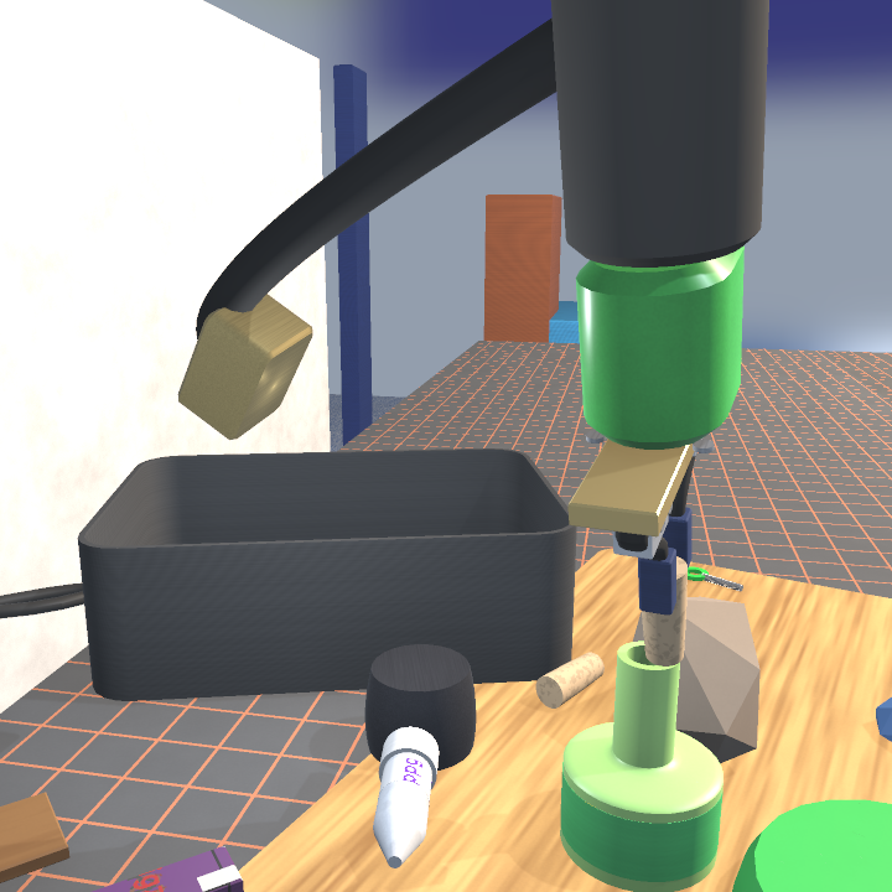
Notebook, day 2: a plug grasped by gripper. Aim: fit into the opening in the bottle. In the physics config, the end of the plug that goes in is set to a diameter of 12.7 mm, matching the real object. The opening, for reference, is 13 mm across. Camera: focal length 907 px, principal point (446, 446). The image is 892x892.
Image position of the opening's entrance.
(648, 655)
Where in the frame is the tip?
(664, 653)
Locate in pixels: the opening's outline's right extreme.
(671, 657)
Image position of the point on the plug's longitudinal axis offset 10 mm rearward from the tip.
(664, 627)
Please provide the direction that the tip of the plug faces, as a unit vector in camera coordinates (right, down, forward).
[0.12, 0.88, 0.45]
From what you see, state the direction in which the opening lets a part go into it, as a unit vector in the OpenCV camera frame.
[0.00, 0.97, 0.24]
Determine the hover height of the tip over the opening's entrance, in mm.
2 mm
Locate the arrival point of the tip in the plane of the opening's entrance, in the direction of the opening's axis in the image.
(664, 658)
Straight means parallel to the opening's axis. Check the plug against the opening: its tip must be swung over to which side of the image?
Left
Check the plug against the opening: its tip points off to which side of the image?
Right
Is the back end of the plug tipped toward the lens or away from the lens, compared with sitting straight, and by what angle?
Toward the lens, 14°
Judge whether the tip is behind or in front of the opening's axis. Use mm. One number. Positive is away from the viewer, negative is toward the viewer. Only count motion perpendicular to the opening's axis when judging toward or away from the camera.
-1
